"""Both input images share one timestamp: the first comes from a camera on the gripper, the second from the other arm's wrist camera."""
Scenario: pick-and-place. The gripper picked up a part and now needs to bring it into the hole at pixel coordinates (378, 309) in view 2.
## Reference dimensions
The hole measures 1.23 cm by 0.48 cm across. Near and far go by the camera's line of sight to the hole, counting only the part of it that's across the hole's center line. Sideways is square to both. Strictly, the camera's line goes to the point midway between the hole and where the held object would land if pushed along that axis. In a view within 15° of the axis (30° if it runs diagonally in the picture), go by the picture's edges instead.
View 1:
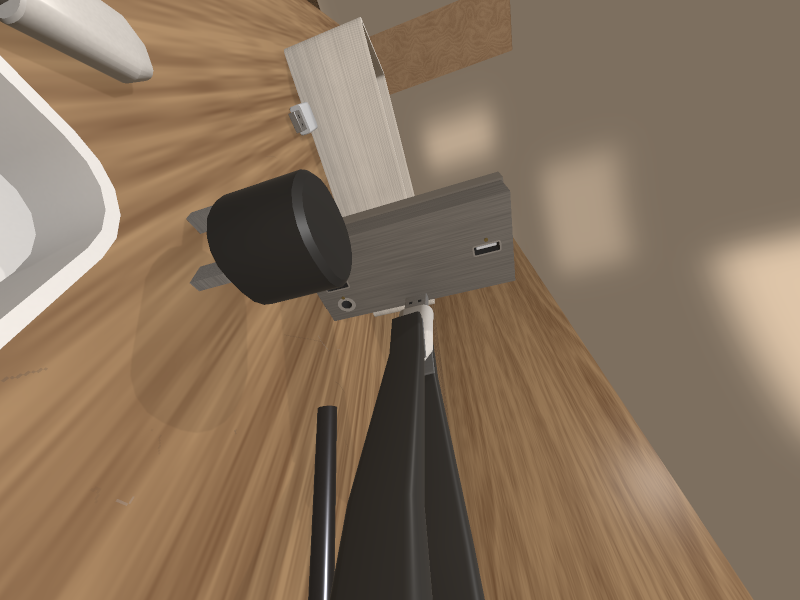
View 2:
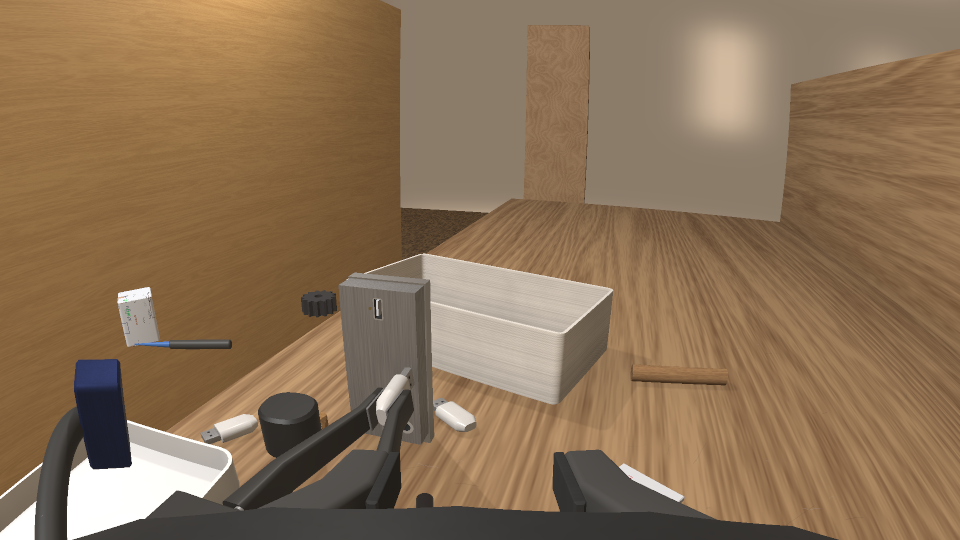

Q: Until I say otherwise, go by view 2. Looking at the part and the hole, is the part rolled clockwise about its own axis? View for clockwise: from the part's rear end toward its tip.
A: no
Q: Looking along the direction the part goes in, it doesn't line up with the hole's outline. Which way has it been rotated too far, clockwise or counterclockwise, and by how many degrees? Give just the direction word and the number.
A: counterclockwise 6
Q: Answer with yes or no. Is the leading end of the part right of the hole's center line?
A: yes
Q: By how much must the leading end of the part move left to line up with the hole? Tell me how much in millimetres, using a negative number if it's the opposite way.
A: +41.2
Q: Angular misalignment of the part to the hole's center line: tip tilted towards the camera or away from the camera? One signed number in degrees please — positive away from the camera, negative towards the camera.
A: -4
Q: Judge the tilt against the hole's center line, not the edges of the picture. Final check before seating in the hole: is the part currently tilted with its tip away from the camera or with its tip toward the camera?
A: It is tilted with its tip 4° toward the camera.
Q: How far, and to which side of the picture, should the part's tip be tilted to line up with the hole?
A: 4° to the right
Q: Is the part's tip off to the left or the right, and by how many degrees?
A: The left, 4°
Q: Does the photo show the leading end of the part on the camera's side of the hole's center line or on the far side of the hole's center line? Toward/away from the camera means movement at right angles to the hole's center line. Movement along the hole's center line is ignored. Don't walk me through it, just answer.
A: far side
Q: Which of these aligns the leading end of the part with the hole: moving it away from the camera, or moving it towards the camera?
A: towards
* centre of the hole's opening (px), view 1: (487, 248)
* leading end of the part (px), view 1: (417, 297)
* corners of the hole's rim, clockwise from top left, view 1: (473, 247), (499, 241), (500, 249), (475, 255)
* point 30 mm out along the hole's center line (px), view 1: (503, 285)
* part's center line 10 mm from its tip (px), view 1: (416, 310)
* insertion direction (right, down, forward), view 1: [0.00, -0.64, 0.77]
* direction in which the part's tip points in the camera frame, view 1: [0.09, -0.66, 0.75]
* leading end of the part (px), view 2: (409, 375)
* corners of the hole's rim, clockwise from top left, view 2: (373, 299), (381, 299), (382, 319), (374, 318)
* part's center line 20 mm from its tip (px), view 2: (397, 394)
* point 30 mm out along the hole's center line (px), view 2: (354, 328)
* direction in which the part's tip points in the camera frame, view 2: [0.24, -0.36, 0.90]
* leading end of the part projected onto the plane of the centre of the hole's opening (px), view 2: (410, 374)
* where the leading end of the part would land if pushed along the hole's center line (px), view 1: (417, 296)
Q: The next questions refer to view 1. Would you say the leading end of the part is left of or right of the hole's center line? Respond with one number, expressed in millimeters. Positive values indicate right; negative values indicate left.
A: -40.4
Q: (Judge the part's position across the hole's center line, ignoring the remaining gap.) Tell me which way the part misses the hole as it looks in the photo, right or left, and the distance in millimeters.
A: Left, 40.4 millimeters
